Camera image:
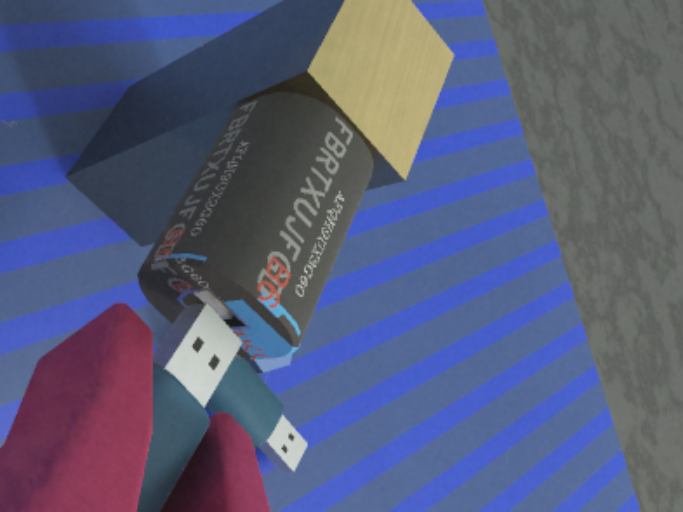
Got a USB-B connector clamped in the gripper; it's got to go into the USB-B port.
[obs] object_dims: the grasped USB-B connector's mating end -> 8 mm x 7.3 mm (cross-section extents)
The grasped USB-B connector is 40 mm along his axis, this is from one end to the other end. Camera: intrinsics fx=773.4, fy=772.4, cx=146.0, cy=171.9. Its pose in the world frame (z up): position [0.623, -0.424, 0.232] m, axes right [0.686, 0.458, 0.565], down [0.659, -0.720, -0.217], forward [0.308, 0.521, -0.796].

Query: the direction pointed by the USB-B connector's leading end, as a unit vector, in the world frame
[0.11, 0.99, -0.01]

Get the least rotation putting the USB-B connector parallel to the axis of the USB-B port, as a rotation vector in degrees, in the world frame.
[1, 0, 6]

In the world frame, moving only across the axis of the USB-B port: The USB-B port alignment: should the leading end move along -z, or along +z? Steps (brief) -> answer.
Move right ≈ -0.7 mm, along [0.85, 0.00, 0.52]
Move to the far side ≈ 1.2 mm, along [0.52, 0.00, -0.85]
z: -0.7 × 0.52 + 1.2 × -0.85 = -1.4 mm
=> -z

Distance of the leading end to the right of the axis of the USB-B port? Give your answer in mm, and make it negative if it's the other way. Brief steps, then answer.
Leading end at [209, 323], USB-B port at [210, 310]
Gap along the axis ≈ 2.4 mm
Pushed straight in, it lands at [216, 309]
Its miss has a component of 4.9 px right
Scale that way ≈ 7.06 px/mm
Offset = 4.9 / 7.06 = 0.7 mm
=> +0.7

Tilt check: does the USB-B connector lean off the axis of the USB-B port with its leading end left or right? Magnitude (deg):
5° right

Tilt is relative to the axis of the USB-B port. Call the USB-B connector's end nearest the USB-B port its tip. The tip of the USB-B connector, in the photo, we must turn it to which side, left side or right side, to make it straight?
left

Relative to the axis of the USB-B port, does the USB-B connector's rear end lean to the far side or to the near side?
Near side

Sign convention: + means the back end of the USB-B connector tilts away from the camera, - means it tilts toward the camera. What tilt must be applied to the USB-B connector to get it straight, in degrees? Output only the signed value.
+4

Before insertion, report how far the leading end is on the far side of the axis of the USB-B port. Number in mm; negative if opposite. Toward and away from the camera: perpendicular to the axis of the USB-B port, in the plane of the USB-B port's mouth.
-1.2

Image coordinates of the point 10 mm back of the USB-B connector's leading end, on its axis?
[173, 379]

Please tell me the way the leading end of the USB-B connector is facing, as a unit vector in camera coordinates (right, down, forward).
[0.52, -0.64, 0.56]

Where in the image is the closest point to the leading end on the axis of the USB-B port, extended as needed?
[203, 323]

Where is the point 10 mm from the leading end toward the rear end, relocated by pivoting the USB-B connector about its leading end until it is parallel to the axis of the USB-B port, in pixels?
[178, 384]
